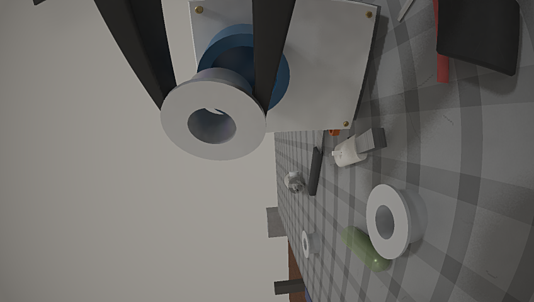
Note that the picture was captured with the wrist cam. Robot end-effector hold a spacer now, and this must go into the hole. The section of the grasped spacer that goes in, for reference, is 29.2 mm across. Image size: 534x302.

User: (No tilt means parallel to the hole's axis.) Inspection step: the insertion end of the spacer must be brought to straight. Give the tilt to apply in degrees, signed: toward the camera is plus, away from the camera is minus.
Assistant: -8°
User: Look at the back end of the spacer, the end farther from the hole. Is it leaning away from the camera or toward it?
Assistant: Away
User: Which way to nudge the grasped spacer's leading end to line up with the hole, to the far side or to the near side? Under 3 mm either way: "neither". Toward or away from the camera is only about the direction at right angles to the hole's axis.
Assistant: Near side
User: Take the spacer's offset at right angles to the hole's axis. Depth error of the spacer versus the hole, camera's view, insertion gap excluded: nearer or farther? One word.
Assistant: farther
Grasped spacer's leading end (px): (219, 97)
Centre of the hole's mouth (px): (243, 79)
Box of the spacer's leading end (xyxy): [186, 67, 253, 122]
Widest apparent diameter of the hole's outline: 69 px
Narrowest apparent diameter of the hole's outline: 62 px
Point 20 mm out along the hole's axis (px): (243, 101)
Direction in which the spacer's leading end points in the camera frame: [0.00, -0.77, 0.64]
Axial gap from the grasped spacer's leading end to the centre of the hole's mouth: 8 mm
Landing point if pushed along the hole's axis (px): (220, 89)
